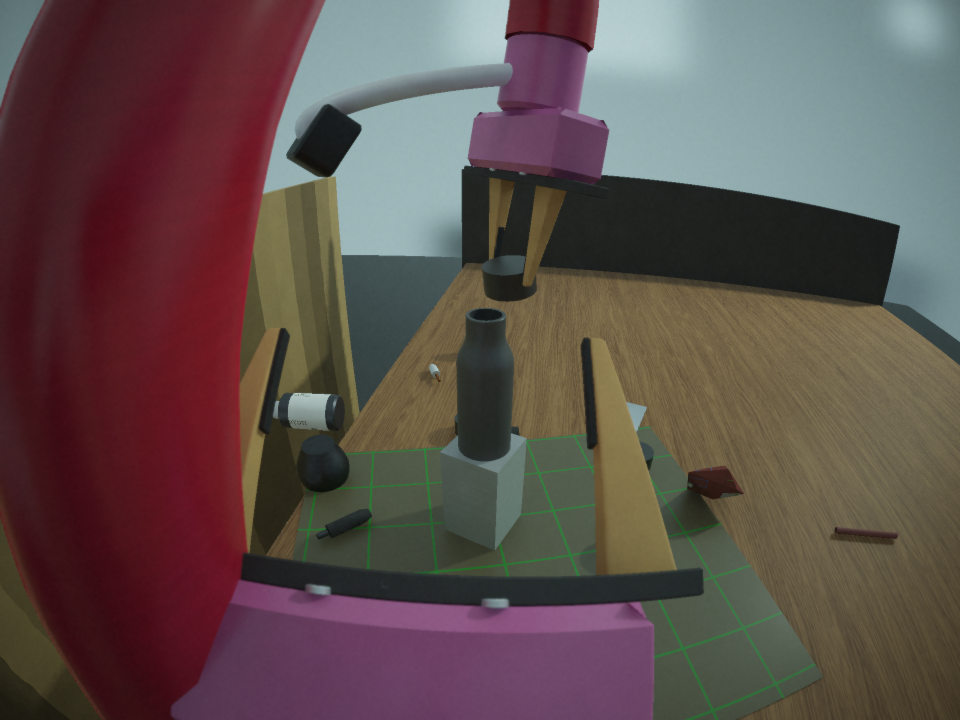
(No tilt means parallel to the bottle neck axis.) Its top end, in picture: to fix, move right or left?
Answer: right
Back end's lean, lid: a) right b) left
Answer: b
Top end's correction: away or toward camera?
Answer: away
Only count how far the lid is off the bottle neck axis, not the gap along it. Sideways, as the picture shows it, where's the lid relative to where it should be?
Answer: Too far right
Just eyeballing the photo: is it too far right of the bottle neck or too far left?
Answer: It's too far right.
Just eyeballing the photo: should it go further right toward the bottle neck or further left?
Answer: It should go further left.
